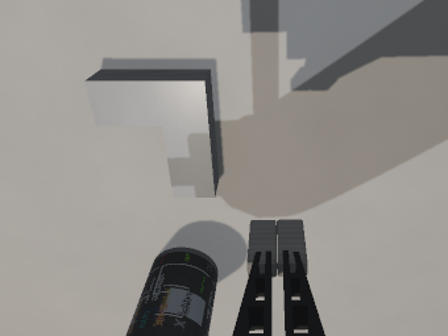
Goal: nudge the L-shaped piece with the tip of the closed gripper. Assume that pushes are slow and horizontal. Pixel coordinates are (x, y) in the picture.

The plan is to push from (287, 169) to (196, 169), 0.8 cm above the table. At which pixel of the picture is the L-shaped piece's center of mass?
(172, 123)

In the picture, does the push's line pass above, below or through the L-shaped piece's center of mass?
Below it

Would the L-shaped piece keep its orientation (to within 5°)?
No
